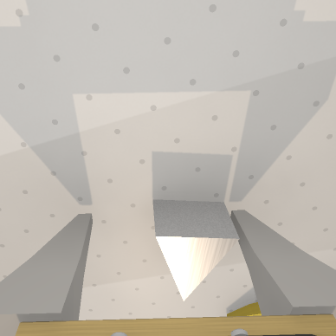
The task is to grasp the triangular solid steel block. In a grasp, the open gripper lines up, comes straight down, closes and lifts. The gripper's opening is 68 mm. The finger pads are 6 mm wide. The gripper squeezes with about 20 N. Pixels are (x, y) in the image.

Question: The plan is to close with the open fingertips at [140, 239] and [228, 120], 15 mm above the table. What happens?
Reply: A finger catches its edge, and pushes it aside.
